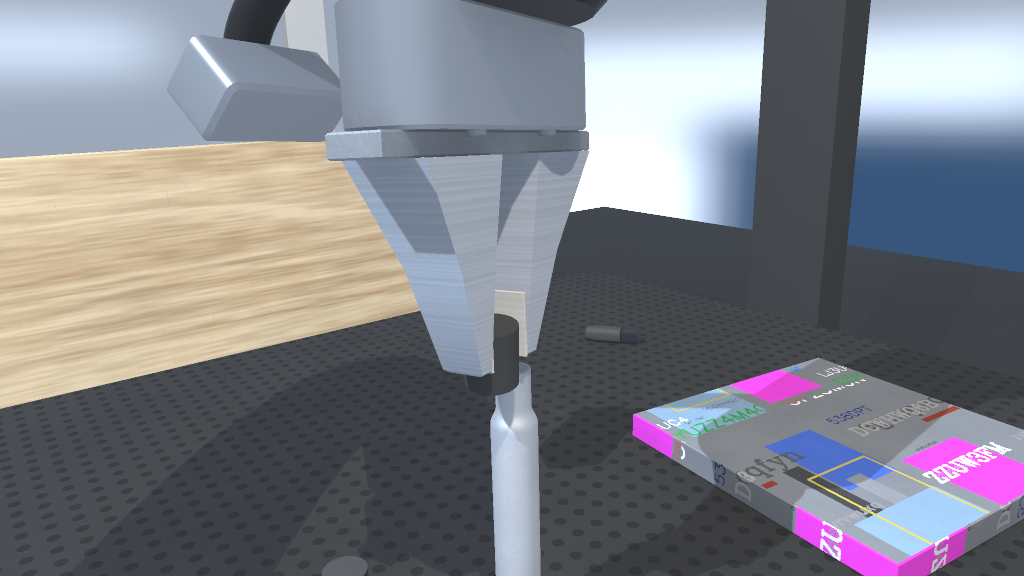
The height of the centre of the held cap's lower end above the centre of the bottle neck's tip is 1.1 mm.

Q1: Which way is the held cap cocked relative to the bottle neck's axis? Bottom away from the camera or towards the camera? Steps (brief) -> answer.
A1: If it were straight, the held cap would be seen about 67° from end-on
It's seen about 60° from end-on
Its top leans 67 - 60 = 7° towards the camera, so its bottom points away from the camera
Final answer: Away
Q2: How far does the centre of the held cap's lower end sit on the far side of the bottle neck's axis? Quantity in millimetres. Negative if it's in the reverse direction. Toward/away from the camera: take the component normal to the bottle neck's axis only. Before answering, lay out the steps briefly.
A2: Bottom at (492, 382), bottle neck at (512, 367)
Gap along the axis ≈ 1.1 mm
Pushed straight on, it lands at (492, 385)
Its miss has a component of 17.0 px towards the camera
Scale that way ≈ 1.32 px/mm
Offset = 17.0 / 1.32 = 12.9 mm
Final answer: -12.9
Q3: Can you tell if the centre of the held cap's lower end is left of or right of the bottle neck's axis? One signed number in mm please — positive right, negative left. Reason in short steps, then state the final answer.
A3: Bottom at (492, 382), bottle neck at (512, 367)
Gap along the axis ≈ 1.1 mm
Pushed straight on, it lands at (492, 385)
Its miss has a component of 20.9 px left
Scale that way ≈ 3.43 px/mm
Offset = 20.9 / 3.43 = 6.1 mm
Final answer: -6.1
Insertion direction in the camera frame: [0.02, 0.96, 0.26]
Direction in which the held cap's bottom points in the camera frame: [0.01, 0.93, 0.38]
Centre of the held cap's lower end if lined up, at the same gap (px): (512, 364)
